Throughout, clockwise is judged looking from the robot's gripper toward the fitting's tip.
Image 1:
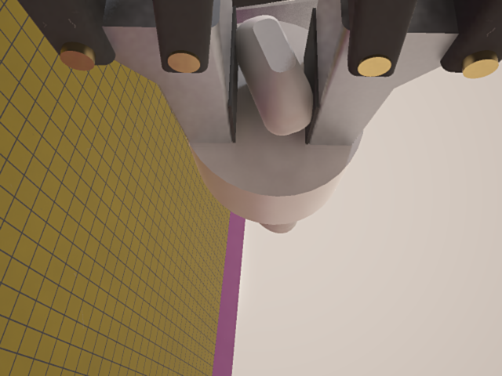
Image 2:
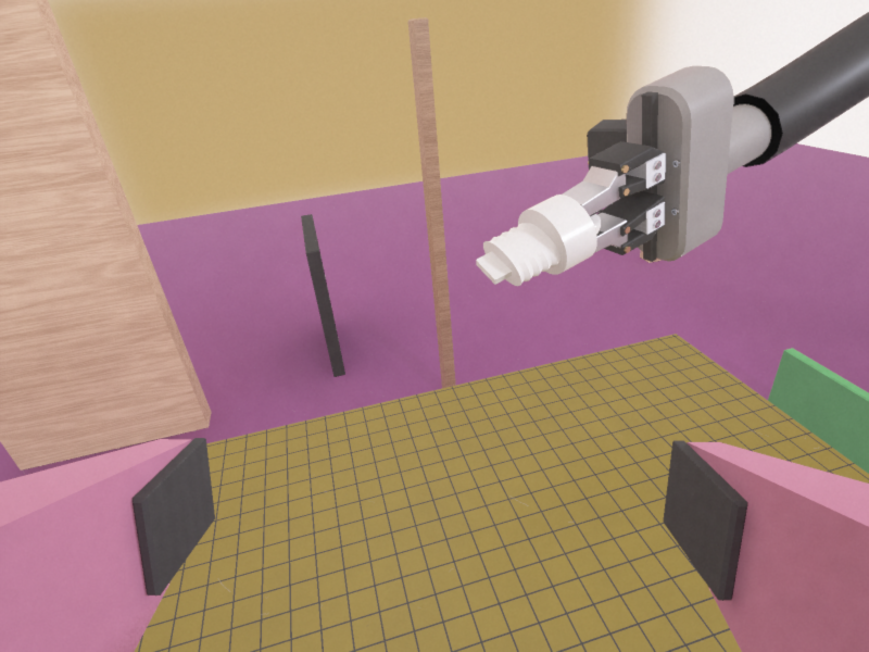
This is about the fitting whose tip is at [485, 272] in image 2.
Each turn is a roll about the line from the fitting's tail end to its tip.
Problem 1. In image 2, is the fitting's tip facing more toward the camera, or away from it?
toward
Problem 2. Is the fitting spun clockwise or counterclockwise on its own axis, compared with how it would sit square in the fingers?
counterclockwise
